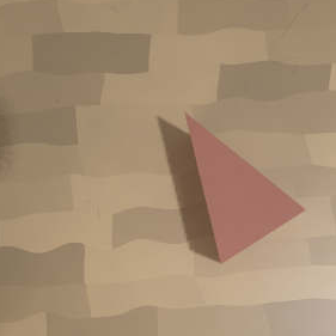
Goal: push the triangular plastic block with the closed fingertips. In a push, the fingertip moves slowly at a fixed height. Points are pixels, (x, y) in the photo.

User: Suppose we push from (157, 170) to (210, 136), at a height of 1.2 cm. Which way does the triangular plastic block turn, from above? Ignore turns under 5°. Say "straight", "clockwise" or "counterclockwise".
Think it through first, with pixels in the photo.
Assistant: In the photo, it goes mostly right.
The center of mass is at (235, 201).
The push's line passes above the center of mass.
Pushing right, above the center of mass, turns it clockwise.
Answer: clockwise
